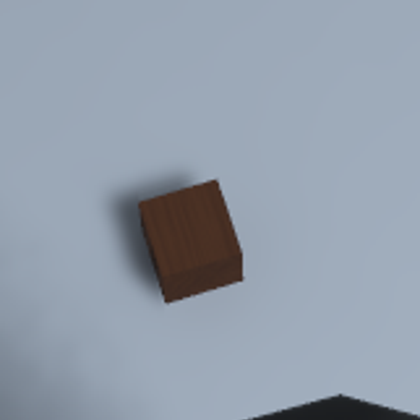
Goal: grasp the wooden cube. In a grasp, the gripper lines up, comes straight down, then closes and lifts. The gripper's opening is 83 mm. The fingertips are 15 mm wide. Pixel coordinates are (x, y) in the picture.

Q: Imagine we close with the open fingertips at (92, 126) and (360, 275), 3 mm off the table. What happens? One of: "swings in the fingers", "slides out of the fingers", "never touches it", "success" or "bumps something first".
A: slides out of the fingers
